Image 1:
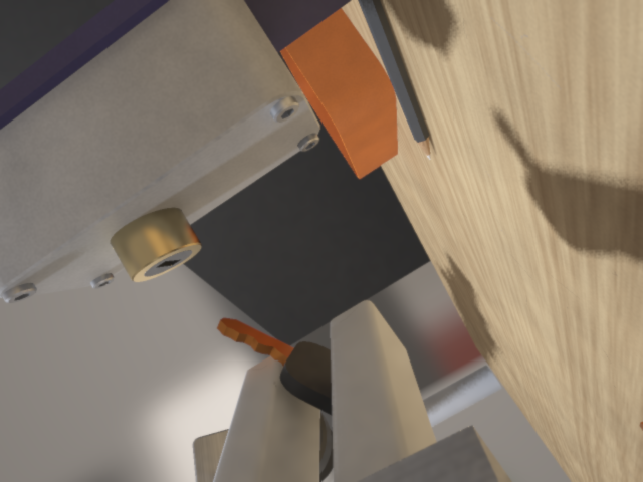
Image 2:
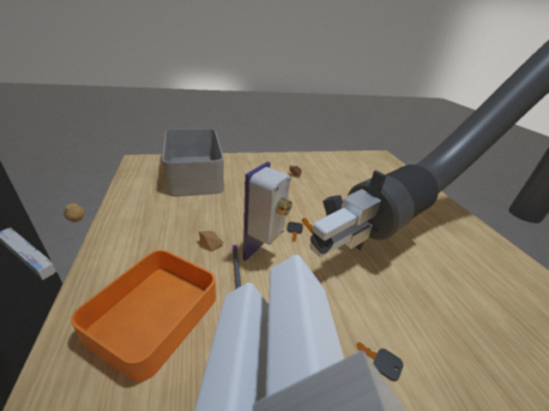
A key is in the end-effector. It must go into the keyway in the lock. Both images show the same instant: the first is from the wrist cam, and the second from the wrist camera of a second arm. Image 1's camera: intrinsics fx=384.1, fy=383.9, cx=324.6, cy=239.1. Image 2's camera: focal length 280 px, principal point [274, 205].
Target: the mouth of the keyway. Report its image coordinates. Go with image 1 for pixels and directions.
[168, 263]
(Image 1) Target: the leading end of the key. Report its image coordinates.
[220, 323]
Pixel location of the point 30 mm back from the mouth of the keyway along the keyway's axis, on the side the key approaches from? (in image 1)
[224, 358]
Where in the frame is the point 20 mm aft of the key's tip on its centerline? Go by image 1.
[284, 355]
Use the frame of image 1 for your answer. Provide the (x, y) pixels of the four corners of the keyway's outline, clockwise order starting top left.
[154, 267], [164, 261], [181, 259], [172, 265]
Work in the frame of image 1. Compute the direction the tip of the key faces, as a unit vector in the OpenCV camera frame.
[-0.90, -0.42, 0.11]
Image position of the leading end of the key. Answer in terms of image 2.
[302, 218]
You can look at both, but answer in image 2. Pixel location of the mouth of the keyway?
[288, 208]
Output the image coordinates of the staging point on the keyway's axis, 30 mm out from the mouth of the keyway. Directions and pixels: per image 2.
[310, 218]
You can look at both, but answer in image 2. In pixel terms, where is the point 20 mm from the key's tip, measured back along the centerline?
[313, 231]
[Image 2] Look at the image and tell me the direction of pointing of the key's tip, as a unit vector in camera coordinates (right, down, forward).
[-0.64, -0.76, 0.05]
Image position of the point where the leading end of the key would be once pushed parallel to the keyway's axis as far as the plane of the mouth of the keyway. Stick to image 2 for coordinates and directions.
[287, 211]
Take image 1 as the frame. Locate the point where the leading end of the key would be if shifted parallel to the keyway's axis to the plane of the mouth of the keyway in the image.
[181, 257]
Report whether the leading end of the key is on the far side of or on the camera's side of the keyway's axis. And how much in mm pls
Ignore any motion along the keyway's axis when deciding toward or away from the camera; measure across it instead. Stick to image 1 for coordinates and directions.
1 mm to the far side
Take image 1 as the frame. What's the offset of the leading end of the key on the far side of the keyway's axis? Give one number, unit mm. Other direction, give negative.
1
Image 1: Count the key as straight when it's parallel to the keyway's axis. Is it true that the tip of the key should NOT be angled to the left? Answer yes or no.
yes
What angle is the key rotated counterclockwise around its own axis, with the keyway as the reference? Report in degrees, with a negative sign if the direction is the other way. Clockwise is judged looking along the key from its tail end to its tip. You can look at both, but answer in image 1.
4
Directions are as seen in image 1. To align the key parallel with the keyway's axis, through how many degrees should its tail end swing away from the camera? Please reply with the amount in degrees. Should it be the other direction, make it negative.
15
